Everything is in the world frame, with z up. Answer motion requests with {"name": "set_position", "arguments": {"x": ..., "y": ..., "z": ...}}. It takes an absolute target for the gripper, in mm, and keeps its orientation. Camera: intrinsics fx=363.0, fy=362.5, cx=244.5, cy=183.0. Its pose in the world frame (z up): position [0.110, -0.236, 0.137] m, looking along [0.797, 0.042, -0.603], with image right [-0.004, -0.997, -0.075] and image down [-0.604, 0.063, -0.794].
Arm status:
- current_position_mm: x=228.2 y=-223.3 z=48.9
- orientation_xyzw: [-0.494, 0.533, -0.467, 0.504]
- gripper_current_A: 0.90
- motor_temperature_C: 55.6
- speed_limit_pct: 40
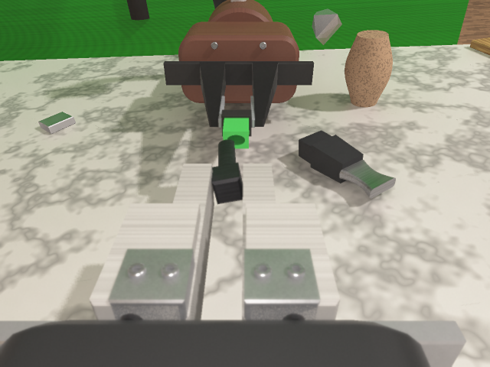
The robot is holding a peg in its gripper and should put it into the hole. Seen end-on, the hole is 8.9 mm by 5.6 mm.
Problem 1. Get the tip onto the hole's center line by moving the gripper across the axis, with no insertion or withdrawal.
{"name": "set_position", "arguments": {"x": 228.1, "y": -227.7, "z": 47.8}}

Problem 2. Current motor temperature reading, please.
55.6 C

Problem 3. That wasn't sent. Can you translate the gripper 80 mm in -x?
{"name": "set_position", "arguments": {"x": 148.2, "y": -223.3, "z": 48.9}}
